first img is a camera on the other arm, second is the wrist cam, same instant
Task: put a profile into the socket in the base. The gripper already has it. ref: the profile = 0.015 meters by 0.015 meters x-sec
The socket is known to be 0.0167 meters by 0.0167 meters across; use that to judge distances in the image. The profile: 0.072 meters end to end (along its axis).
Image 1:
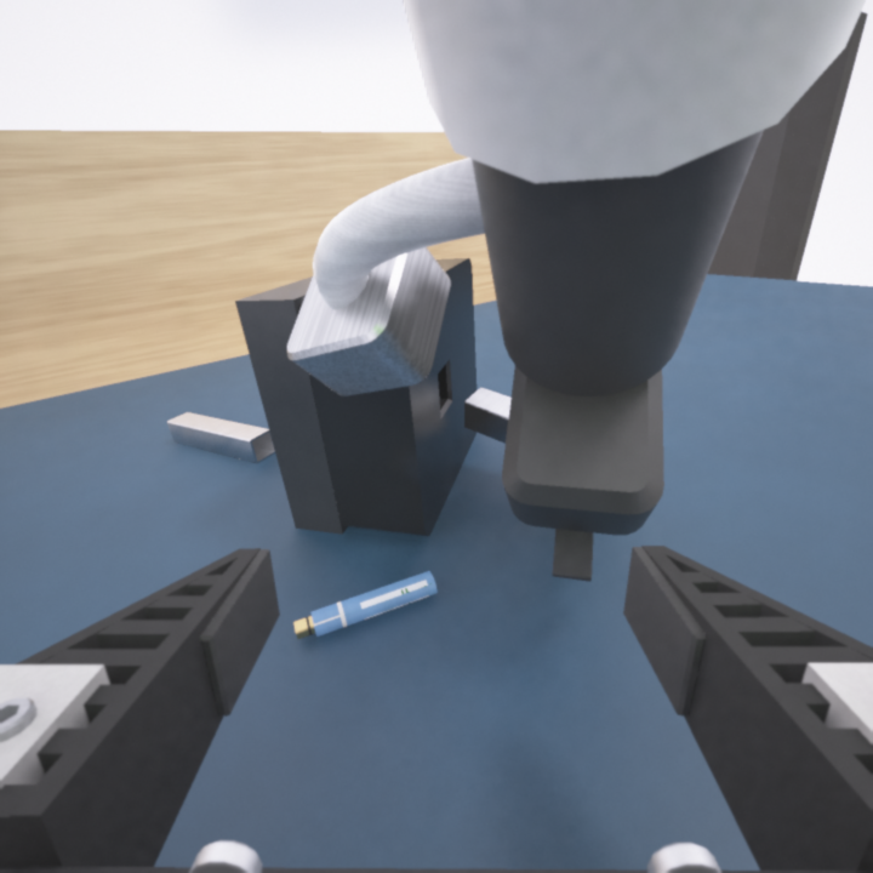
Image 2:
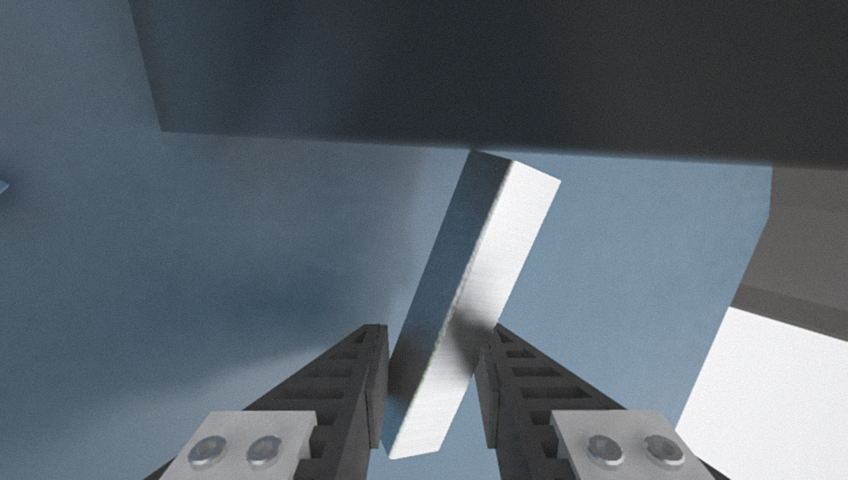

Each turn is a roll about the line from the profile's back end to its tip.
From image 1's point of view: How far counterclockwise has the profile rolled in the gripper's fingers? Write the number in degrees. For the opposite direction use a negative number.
-30
